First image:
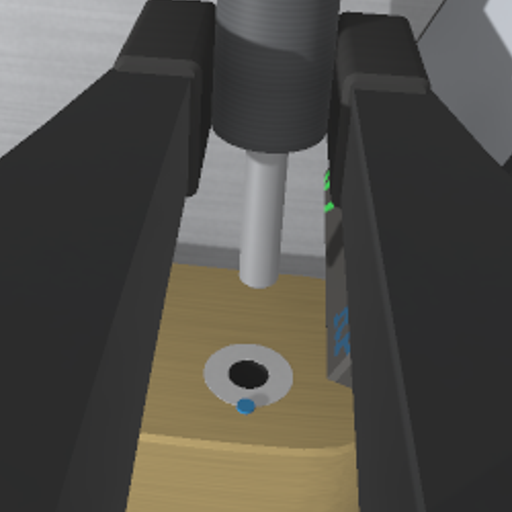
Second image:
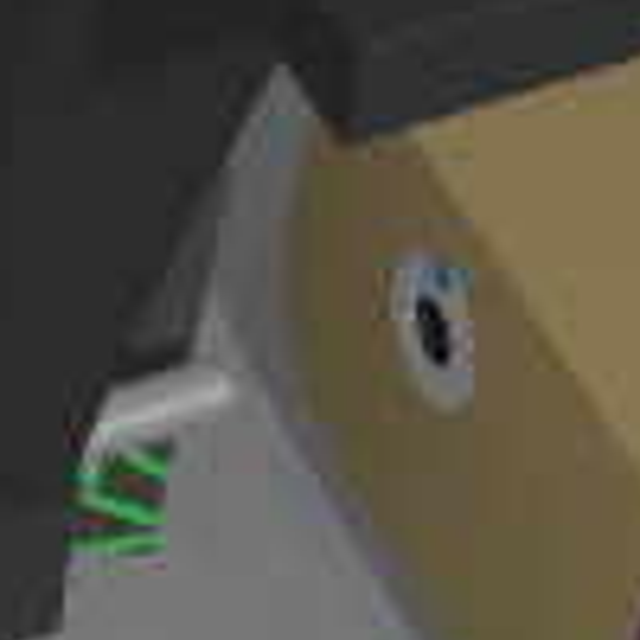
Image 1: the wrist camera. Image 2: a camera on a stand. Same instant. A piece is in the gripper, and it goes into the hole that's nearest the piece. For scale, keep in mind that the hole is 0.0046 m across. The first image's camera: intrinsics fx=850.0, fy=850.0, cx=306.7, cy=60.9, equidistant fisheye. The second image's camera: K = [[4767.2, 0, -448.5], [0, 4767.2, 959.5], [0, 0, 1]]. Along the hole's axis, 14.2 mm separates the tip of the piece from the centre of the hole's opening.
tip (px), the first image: (258, 280)
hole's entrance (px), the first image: (248, 374)
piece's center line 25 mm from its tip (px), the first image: (274, 55)
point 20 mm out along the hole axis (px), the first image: (261, 234)
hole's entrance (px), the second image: (433, 331)
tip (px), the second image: (228, 385)
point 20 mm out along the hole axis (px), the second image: (144, 411)
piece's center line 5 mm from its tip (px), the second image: (156, 408)
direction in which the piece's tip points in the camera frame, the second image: [0.92, -0.31, 0.22]
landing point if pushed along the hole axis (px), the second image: (432, 328)
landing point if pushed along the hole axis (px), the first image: (249, 375)
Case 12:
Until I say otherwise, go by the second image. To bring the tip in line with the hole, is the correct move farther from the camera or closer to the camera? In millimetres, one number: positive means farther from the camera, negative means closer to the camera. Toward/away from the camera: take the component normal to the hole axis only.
0.0
